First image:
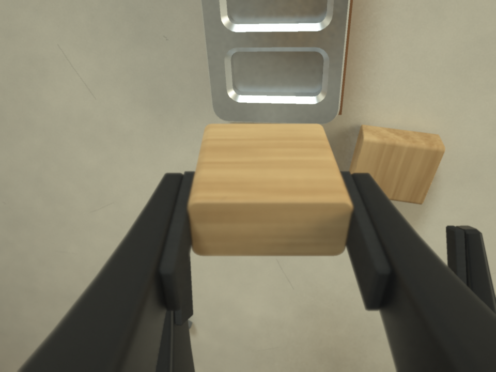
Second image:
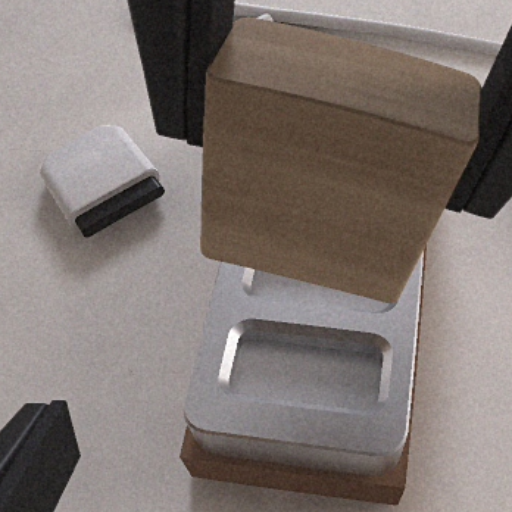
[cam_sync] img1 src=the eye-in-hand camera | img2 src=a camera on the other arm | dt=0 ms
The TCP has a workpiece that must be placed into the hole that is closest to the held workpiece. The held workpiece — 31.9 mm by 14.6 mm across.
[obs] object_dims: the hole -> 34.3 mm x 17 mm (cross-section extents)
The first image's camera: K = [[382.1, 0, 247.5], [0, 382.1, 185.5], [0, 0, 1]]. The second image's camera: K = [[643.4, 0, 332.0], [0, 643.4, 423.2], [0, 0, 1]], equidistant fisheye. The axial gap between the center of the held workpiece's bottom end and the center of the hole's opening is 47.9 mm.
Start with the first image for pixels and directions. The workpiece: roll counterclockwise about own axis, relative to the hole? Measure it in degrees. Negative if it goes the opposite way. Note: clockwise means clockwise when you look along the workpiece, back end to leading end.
-2.7

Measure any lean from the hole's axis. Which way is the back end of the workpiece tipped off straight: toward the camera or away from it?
The back end is tipped toward the camera.

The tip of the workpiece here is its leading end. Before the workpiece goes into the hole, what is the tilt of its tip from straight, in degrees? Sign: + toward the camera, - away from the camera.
-3.5°

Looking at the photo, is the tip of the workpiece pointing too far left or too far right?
It's pointing too far left.

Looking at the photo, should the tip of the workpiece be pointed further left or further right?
It should be pointed further right.

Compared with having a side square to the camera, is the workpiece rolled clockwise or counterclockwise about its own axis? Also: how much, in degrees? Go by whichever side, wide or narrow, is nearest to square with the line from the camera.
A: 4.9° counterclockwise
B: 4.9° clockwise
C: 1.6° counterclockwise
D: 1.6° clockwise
B

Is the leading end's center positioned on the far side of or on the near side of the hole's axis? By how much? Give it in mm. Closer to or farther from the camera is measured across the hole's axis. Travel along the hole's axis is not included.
2.7 mm to the far side

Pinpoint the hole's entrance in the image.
(275, 76)

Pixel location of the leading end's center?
(263, 147)

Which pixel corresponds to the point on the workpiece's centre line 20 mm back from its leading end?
(266, 188)

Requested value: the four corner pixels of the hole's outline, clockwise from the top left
(229, 53), (324, 53), (321, 98), (232, 97)

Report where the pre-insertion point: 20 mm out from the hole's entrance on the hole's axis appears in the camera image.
(269, 96)

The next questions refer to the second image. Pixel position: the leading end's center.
(307, 245)

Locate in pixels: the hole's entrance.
(306, 364)

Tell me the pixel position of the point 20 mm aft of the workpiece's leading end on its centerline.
(329, 156)

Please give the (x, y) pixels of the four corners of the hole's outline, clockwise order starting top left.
(239, 324), (385, 342), (377, 408), (224, 389)

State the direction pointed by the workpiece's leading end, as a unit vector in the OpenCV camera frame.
[-0.18, 0.37, 0.91]

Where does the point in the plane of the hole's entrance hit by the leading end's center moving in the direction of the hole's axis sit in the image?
(311, 379)

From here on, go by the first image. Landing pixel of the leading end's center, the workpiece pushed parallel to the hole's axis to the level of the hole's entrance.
(280, 85)

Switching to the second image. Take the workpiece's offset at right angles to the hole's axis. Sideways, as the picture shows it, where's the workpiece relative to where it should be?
Too far right

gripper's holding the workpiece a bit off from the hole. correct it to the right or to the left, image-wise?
to the left
